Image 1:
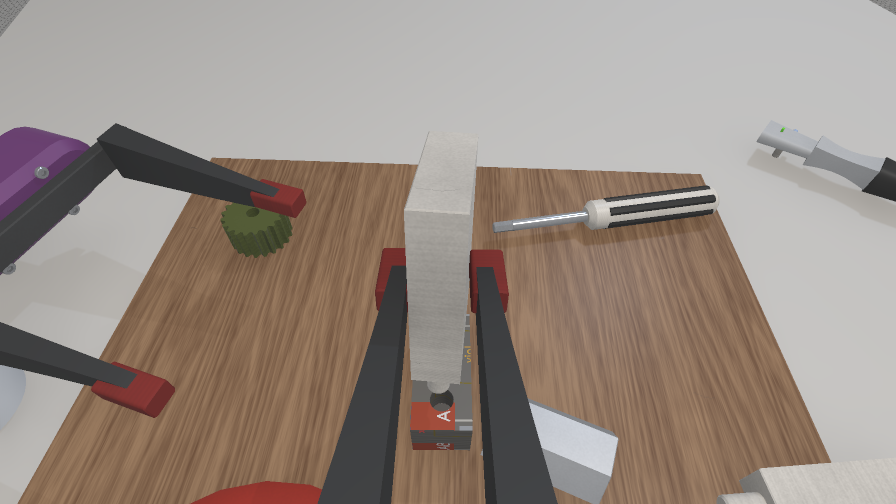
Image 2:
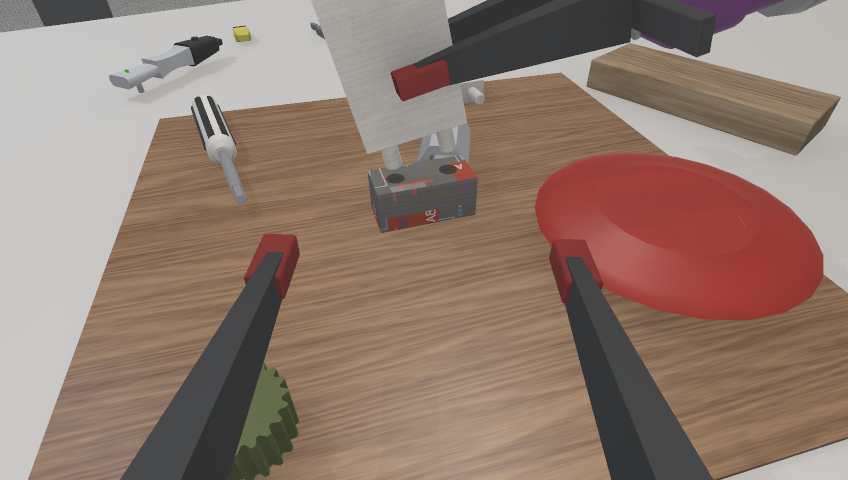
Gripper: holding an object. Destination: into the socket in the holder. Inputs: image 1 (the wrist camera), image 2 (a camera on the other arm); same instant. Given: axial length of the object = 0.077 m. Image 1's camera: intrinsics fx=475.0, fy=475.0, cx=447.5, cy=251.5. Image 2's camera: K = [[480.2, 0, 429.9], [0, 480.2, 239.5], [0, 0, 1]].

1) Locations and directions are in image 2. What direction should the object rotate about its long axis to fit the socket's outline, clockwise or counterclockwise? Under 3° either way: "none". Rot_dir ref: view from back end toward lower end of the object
Counterclockwise
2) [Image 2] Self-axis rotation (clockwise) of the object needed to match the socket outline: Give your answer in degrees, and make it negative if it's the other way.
-5
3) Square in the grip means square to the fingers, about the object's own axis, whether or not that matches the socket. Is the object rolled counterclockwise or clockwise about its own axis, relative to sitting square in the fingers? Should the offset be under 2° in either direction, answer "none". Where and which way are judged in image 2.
Clockwise
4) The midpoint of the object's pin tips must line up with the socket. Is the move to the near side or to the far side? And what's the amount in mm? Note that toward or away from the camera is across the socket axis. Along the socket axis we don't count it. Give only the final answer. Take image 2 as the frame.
Near side, 0.1 mm
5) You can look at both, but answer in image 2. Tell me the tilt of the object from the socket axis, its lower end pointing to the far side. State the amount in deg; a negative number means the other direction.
3
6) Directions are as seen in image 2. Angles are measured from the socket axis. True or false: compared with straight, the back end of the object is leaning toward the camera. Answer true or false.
true
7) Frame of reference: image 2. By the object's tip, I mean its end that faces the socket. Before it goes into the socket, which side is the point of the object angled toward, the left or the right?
It's angled toward the right.
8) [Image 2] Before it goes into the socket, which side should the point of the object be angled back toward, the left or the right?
It should be angled back toward the left.
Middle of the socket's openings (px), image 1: (442, 367)
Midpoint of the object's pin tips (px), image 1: (442, 356)
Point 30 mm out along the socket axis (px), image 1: (442, 325)
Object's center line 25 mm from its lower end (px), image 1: (443, 306)
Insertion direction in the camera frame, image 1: [-0.01, 0.64, 0.77]
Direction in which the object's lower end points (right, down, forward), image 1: [-0.02, 0.79, 0.61]
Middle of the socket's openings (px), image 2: (422, 173)
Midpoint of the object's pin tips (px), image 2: (421, 157)
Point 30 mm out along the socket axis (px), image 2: (420, 113)
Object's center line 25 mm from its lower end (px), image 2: (408, 108)
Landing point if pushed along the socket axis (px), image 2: (422, 173)
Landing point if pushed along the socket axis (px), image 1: (442, 367)
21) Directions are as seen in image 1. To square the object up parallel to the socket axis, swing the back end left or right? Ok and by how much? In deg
Left, 1°
